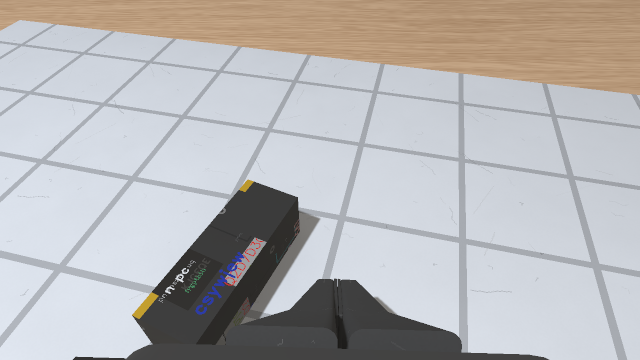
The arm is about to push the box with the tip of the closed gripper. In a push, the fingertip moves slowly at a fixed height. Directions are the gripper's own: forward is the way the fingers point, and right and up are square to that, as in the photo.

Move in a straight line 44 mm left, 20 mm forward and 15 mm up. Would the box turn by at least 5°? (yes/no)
yes

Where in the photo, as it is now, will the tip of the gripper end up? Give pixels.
(230, 239)

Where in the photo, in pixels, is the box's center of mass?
(230, 266)

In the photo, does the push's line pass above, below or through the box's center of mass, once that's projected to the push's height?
Above it

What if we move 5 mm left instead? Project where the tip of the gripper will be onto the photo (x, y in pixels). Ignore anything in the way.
(322, 297)
